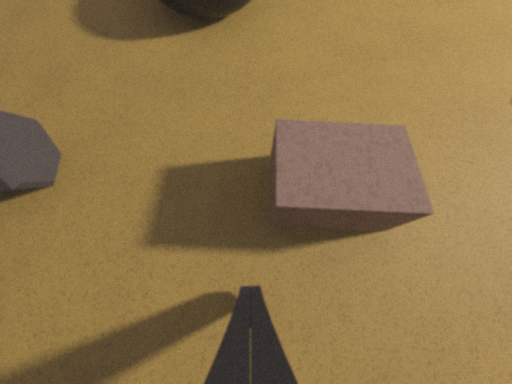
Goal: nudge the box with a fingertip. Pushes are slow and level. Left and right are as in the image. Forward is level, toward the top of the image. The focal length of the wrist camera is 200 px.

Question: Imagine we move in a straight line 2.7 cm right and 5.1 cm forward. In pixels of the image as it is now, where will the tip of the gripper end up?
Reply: (294, 203)

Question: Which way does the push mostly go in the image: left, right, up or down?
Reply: up

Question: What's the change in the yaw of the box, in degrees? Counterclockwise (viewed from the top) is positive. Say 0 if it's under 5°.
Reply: -14
